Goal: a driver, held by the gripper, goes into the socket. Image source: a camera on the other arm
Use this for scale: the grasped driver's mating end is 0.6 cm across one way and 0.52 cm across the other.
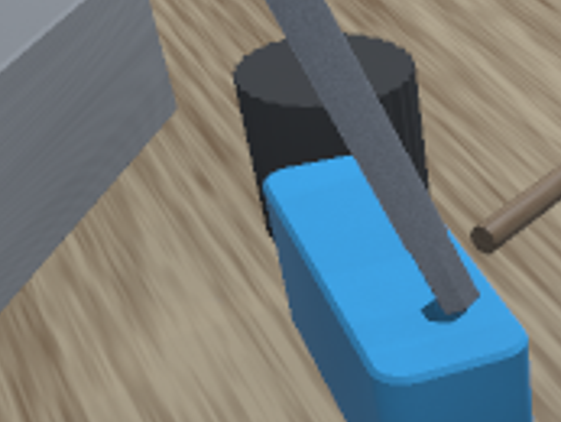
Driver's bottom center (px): (461, 302)
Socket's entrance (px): (443, 310)
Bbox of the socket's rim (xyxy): [420, 298, 466, 322]
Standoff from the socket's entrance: 2 mm
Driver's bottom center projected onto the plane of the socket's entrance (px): (462, 313)
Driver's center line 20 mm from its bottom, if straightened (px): (447, 164)
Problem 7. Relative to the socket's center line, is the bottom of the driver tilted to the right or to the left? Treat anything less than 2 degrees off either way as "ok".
Right
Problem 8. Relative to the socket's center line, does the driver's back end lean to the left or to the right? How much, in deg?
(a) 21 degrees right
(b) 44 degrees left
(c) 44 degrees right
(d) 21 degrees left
d
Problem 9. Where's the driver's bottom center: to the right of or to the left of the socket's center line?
Right
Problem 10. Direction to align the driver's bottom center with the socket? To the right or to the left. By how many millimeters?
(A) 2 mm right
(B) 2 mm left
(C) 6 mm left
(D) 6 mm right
B
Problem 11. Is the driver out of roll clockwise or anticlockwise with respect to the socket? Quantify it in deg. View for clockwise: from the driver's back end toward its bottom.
Hard to tell from this view: probably between 22 degrees clockwise and 9 degrees anticlockwise. A closer look or another angle would help.
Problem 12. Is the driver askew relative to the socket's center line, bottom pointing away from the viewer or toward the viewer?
Toward
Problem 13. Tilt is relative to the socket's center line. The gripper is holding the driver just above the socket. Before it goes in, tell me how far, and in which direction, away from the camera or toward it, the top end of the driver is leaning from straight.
6 degrees, away from the camera
